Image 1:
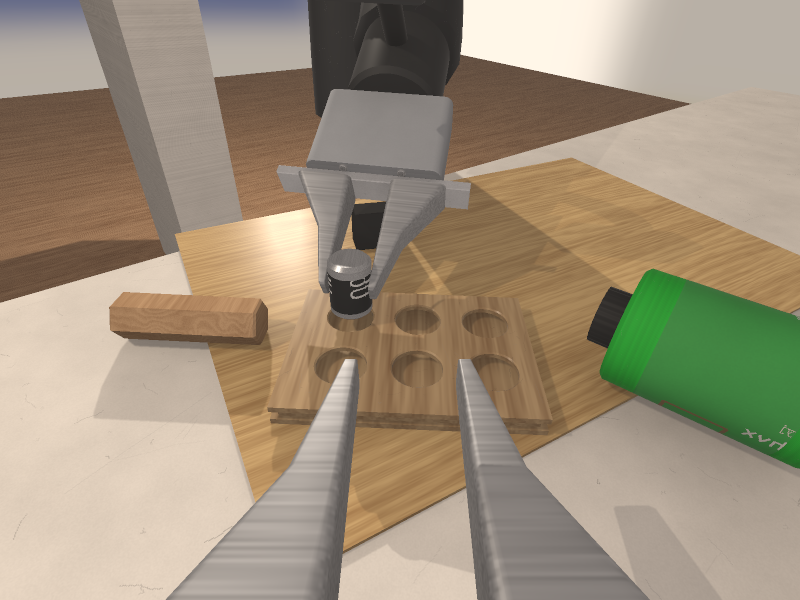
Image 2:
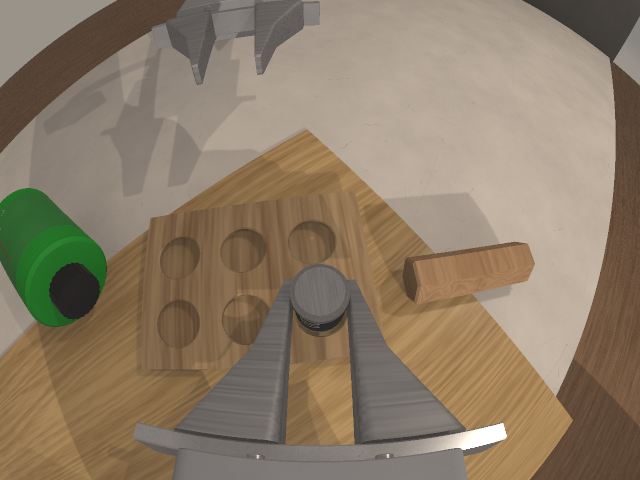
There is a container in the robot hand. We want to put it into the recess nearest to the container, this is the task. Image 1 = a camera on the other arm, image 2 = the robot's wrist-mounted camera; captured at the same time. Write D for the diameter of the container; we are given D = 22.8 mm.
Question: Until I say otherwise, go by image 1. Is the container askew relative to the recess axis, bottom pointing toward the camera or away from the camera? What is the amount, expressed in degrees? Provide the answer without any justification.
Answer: 0°
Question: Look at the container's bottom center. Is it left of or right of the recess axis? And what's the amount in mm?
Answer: Right, 0.6 mm
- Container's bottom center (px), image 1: (351, 308)
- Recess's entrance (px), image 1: (351, 316)
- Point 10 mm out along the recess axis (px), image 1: (350, 302)
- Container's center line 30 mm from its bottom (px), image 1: (349, 262)
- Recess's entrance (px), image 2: (320, 310)
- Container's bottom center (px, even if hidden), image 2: (319, 309)
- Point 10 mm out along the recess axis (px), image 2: (321, 305)
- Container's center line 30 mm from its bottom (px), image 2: (320, 292)
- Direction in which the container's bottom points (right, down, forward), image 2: [0.00, 0.42, 0.91]
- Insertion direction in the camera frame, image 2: [0.00, 0.42, 0.91]
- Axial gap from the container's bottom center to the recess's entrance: 4.9 mm
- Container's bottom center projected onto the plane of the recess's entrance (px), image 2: (319, 311)
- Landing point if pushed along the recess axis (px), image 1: (352, 315)
